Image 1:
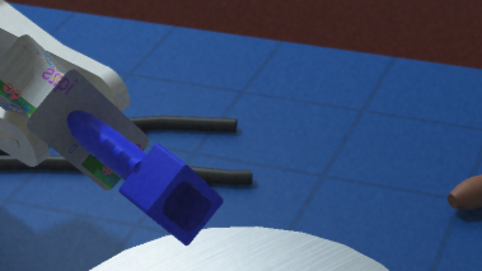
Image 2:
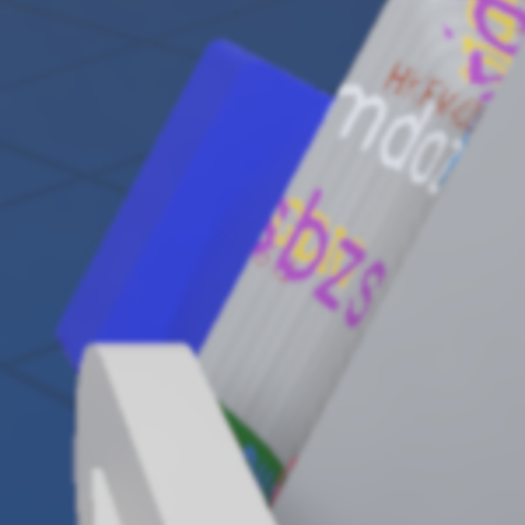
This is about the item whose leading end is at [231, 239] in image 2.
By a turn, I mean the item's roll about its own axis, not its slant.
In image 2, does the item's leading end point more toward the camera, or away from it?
away
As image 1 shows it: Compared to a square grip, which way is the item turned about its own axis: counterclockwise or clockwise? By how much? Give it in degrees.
counterclockwise, 28°
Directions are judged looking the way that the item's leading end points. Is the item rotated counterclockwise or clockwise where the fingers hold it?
clockwise
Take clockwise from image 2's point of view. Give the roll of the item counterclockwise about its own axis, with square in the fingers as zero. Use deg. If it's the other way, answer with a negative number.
-28
